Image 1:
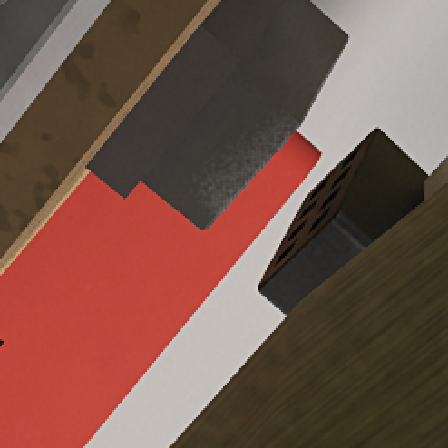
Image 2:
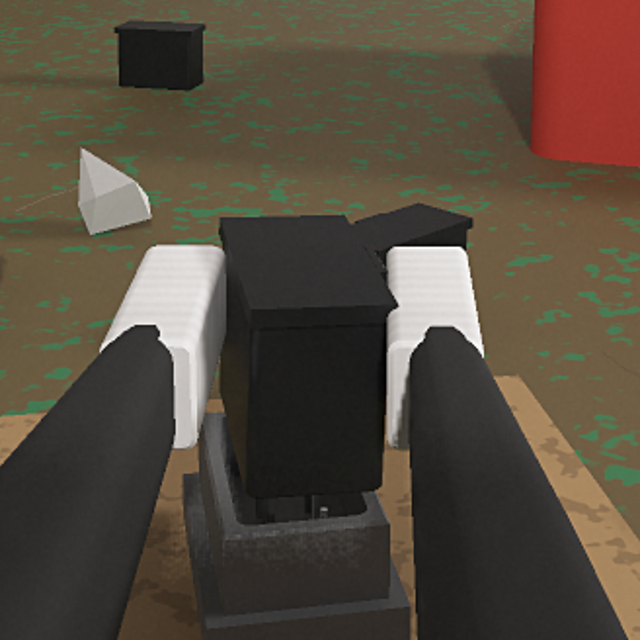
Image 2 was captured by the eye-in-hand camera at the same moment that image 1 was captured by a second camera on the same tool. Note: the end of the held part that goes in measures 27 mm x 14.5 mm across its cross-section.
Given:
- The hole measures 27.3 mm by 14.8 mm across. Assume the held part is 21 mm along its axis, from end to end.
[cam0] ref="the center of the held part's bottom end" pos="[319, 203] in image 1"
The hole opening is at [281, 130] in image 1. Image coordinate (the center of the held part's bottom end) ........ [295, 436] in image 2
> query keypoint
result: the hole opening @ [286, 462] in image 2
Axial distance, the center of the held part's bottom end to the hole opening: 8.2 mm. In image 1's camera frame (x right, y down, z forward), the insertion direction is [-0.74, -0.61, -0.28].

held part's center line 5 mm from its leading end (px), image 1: [350, 232]
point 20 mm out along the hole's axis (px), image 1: [403, 233]
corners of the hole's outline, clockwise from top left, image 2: [213, 417], [327, 408], [370, 514], [237, 527]
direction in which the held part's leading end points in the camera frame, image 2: [-0.04, 0.98, 0.20]
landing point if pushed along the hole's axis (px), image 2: [295, 503]
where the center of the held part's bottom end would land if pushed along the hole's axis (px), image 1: [265, 158]

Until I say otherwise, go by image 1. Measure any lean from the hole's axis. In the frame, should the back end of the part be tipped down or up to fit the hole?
up

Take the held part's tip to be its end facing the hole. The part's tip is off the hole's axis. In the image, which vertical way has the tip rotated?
Up

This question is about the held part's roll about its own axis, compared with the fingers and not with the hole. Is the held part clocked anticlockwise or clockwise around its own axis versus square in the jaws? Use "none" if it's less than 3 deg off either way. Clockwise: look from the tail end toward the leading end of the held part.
anticlockwise

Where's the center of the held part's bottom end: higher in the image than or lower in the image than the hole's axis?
lower

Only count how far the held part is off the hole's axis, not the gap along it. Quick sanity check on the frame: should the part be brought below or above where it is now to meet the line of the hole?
Above

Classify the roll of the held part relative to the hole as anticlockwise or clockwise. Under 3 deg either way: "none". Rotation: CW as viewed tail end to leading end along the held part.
none

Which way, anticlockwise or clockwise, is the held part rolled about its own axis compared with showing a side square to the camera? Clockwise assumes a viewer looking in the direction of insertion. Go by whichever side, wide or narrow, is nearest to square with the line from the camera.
anticlockwise

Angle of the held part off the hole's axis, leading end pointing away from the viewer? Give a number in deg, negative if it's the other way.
0

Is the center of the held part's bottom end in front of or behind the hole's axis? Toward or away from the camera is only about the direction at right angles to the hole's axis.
in front

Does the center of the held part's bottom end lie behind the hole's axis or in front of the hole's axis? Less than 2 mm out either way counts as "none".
in front
